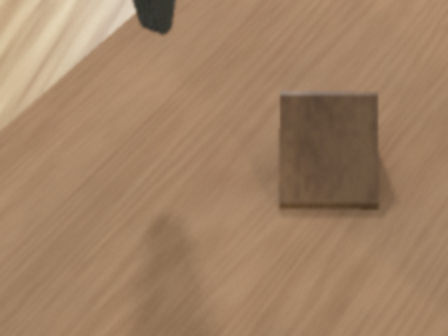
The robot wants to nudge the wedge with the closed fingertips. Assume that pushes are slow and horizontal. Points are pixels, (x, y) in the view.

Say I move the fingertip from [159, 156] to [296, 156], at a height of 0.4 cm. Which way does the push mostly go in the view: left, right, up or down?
right

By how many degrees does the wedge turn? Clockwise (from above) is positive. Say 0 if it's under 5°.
0
